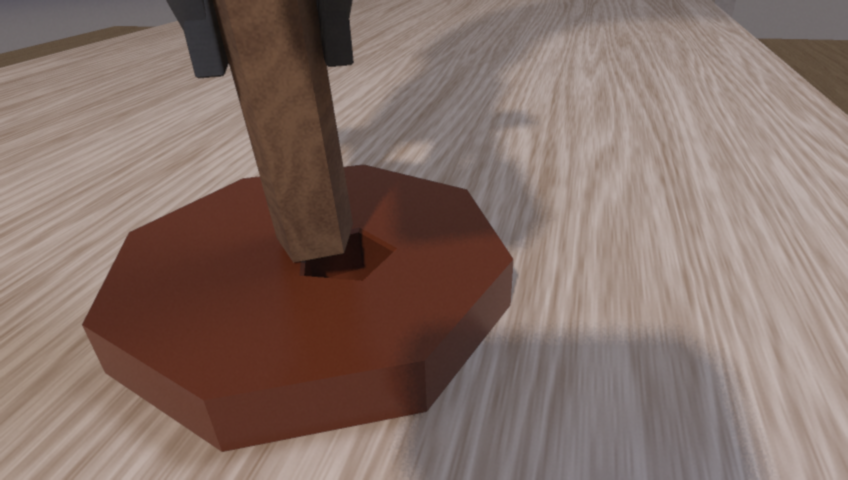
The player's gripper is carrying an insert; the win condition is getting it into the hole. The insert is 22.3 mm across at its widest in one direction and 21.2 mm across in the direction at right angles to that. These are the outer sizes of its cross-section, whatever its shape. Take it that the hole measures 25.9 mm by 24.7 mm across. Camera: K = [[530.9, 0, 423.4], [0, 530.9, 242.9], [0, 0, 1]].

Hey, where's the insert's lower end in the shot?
(316,237)
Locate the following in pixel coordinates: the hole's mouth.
(344,253)
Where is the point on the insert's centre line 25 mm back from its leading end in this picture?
(299,160)
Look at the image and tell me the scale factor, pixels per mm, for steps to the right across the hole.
3.6
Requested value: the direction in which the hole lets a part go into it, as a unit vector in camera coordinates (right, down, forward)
[0.03, 0.85, 0.53]
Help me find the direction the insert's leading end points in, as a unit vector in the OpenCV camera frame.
[0.05, 0.80, 0.60]
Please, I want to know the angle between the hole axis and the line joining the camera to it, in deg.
58 deg
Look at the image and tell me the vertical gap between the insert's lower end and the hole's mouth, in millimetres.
2.1 mm
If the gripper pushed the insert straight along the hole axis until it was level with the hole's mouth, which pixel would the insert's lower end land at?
(317,244)
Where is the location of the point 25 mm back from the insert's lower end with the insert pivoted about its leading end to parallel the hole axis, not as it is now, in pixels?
(303,156)
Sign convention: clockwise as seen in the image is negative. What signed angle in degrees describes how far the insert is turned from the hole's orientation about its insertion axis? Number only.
23
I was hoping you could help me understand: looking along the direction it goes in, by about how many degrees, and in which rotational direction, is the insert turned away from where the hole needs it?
23° counterclockwise
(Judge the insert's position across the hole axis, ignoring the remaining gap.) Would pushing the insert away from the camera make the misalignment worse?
Yes
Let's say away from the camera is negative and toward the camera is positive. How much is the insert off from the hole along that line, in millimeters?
-7.3 mm
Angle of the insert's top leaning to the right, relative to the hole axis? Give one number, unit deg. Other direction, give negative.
-2
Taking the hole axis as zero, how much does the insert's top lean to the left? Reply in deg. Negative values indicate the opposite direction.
2
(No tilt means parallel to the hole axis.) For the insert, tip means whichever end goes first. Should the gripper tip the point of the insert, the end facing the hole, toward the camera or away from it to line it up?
Toward the camera
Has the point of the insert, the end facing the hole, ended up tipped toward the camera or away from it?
Away from it
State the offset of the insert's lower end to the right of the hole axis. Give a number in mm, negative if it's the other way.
-7.3
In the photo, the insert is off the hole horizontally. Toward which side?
The left side
